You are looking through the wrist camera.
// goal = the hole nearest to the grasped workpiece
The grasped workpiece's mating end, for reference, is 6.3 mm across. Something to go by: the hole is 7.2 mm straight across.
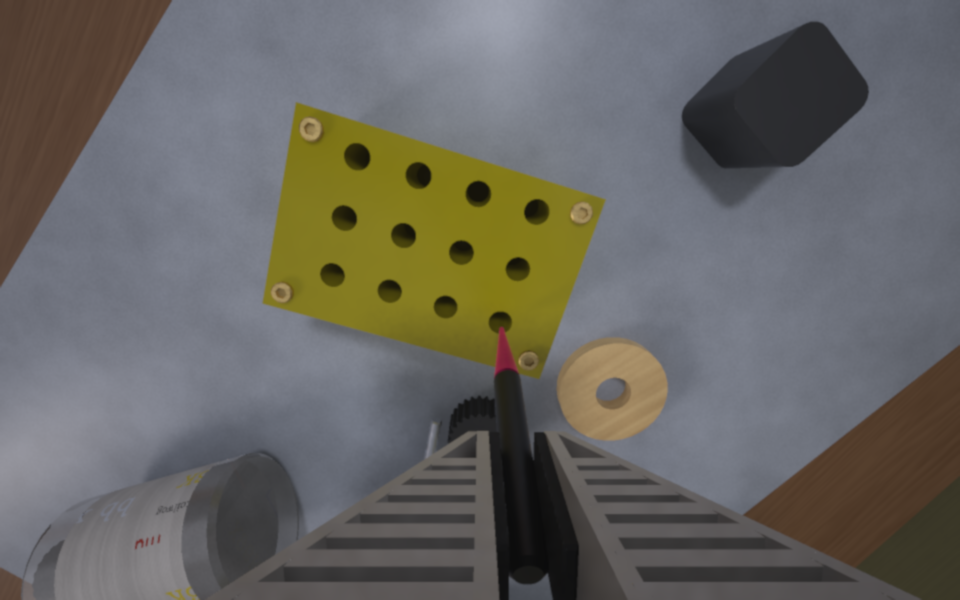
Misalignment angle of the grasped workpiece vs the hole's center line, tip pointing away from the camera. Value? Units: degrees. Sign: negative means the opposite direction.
-11

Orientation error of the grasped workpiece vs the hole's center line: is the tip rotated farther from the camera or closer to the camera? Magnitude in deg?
closer, 11°

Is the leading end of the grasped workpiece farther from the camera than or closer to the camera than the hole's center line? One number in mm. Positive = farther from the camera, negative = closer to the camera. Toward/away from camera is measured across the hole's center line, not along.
0.2
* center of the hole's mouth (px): (500, 322)
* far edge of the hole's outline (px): (502, 333)
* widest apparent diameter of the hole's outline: 24 px
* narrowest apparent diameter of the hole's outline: 22 px
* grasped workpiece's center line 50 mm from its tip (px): (516, 465)
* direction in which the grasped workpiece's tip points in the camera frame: [-0.01, -0.45, 0.89]
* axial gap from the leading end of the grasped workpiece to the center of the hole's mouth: 5.2 mm
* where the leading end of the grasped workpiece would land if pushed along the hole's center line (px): (500, 323)
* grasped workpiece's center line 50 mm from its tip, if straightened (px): (516, 424)
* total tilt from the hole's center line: 11°
